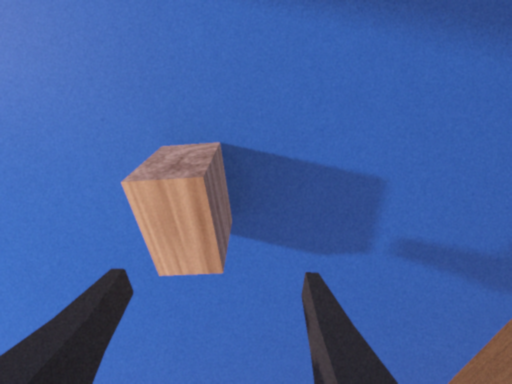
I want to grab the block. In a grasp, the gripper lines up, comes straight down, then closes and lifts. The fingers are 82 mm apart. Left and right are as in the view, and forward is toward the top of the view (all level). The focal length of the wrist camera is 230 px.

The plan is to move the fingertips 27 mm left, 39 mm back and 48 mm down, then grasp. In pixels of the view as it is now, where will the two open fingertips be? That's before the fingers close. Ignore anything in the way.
[139, 262] and [250, 264]

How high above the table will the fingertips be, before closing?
31 mm

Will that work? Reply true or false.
false

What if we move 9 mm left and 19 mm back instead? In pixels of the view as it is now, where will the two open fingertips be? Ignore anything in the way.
[123, 305] and [282, 308]

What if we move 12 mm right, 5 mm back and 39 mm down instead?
[181, 234] and [311, 236]
